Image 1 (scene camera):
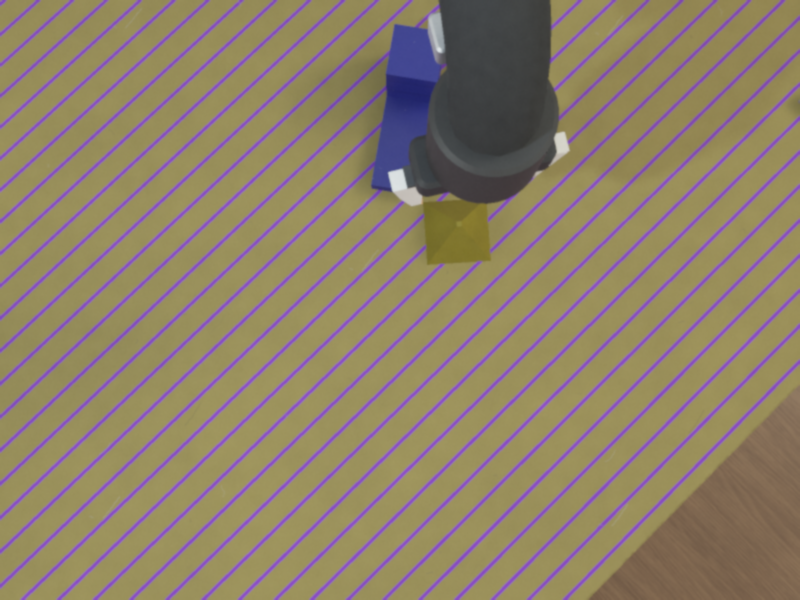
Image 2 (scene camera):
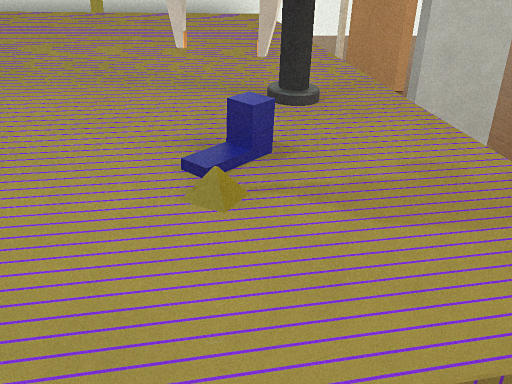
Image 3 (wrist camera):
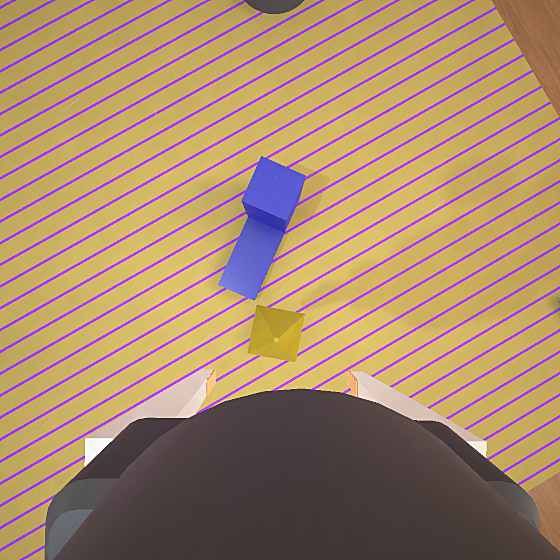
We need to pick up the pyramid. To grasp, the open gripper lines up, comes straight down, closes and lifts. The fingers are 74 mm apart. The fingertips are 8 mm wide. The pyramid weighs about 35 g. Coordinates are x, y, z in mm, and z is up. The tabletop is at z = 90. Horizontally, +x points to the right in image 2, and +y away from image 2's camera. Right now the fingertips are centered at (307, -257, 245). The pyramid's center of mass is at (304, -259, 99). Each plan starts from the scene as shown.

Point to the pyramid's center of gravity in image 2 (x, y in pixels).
(215, 188)

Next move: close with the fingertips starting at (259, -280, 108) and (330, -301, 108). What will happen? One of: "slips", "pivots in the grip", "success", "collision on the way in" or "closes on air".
closes on air

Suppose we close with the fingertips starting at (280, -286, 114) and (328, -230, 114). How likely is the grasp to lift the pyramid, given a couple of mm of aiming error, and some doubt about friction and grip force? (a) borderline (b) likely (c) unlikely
a

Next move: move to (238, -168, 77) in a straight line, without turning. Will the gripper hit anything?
Yes

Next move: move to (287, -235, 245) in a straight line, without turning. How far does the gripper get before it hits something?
All the way
